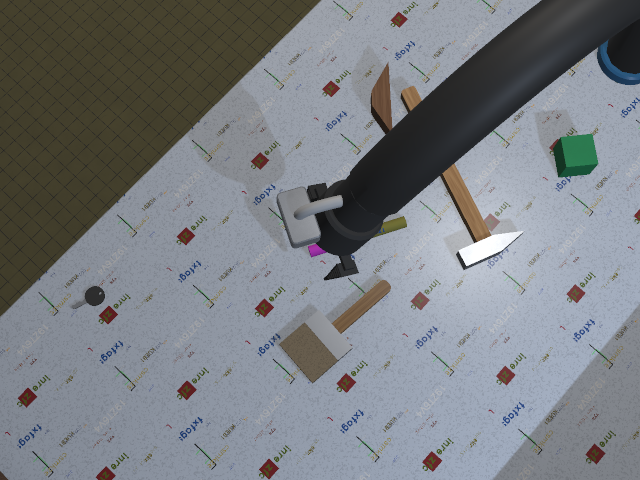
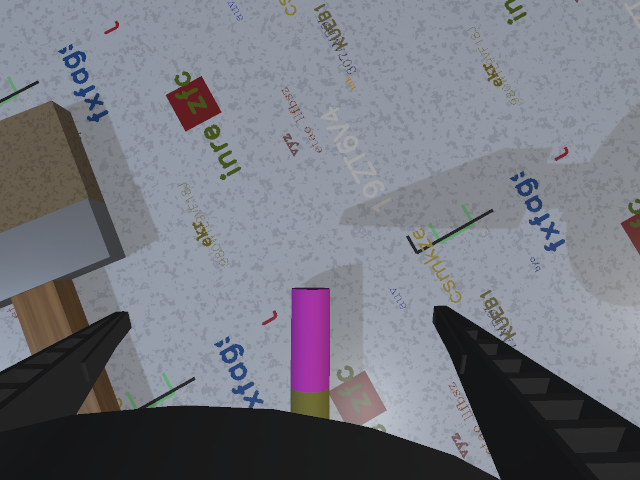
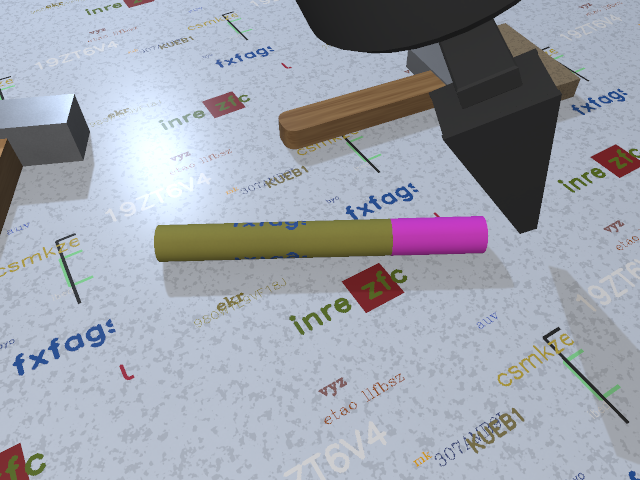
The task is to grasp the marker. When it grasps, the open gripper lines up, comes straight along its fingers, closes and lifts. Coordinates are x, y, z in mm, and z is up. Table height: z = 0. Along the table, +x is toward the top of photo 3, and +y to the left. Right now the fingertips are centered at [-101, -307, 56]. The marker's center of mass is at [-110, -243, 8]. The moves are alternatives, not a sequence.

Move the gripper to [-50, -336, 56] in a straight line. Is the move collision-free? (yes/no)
yes

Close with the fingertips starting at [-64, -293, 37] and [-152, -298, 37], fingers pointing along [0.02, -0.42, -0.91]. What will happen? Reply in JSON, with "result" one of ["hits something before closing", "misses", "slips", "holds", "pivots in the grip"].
{"result": "misses"}

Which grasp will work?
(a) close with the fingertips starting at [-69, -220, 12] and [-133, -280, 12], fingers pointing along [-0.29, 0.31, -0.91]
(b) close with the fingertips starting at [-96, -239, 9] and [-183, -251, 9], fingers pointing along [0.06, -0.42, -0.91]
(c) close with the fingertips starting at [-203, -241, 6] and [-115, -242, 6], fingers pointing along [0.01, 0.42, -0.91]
(b)

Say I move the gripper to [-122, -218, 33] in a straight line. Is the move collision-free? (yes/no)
yes

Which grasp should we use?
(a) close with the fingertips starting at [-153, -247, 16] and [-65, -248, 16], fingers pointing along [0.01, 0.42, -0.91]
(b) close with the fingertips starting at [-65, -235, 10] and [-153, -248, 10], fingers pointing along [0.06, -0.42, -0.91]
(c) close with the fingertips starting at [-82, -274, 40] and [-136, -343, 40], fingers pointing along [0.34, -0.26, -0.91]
(b)
